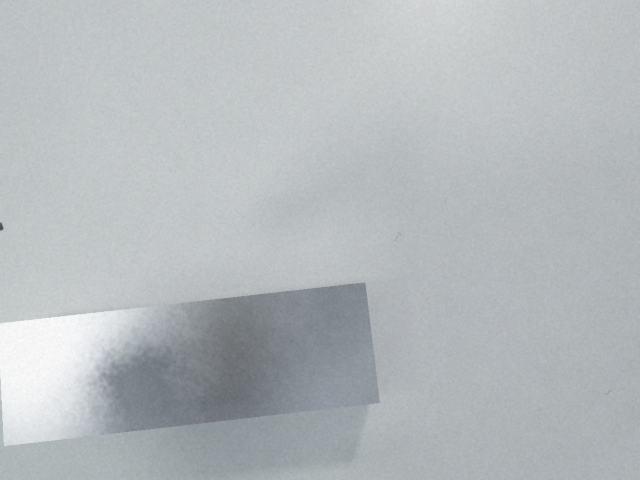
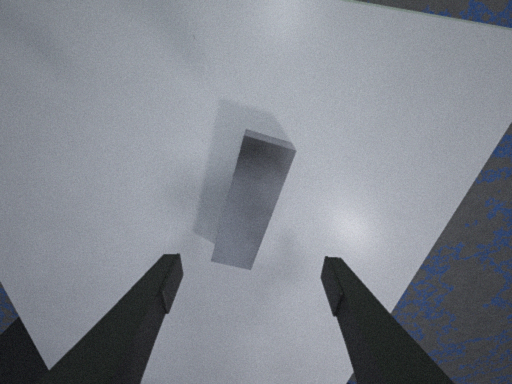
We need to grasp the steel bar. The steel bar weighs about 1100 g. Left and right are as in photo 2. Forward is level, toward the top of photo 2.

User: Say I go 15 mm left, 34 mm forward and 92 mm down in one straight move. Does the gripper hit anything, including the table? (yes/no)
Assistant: yes
